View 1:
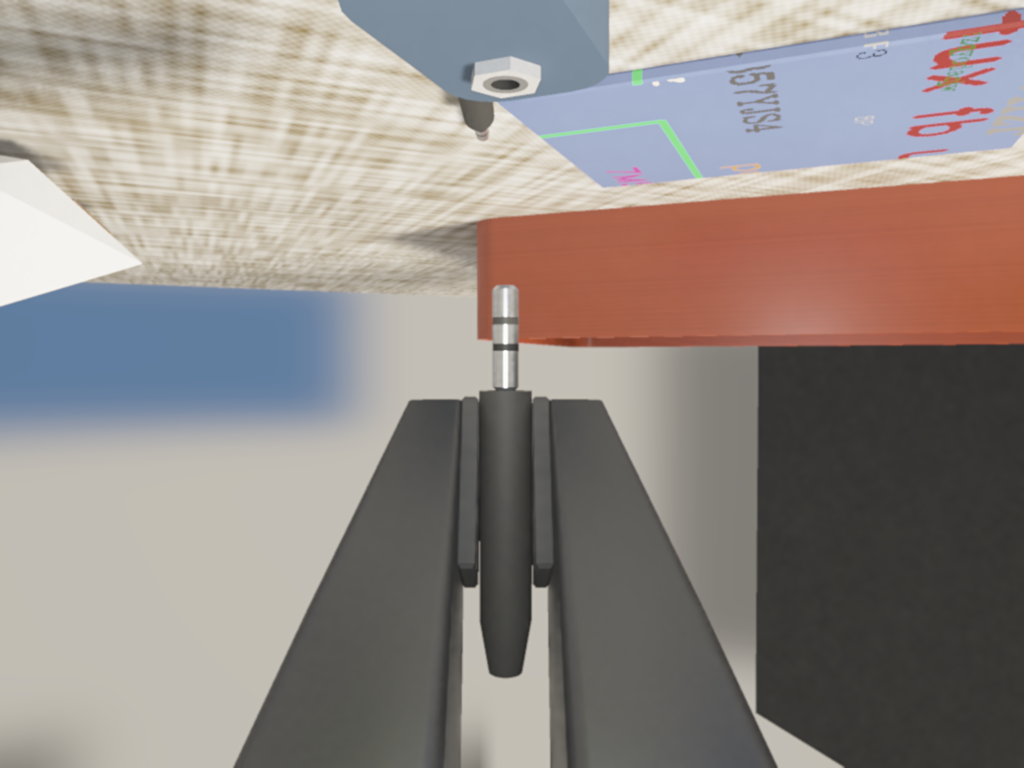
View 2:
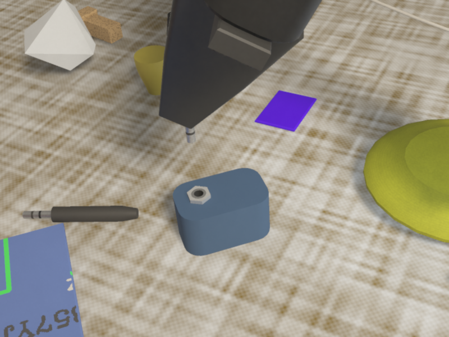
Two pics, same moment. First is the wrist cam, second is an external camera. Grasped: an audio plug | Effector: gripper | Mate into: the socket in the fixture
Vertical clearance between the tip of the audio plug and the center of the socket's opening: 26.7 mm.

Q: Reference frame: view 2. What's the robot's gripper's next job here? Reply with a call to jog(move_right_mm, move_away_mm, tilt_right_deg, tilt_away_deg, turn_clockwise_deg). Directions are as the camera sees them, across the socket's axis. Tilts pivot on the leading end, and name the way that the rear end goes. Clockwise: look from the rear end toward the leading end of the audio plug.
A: jog(0.0, 0.0, 0, 0, 0)
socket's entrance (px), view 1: x=505, y=84
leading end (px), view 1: x=505, y=286
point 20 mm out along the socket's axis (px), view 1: x=505, y=235
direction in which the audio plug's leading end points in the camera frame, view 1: [0.00, -1.00, -0.02]
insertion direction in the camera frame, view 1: [0.00, -1.00, -0.02]
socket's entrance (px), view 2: x=198, y=193
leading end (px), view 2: x=191, y=141
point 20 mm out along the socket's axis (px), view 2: x=193, y=155
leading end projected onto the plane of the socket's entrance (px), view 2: x=198, y=193
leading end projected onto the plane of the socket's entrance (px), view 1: x=505, y=84
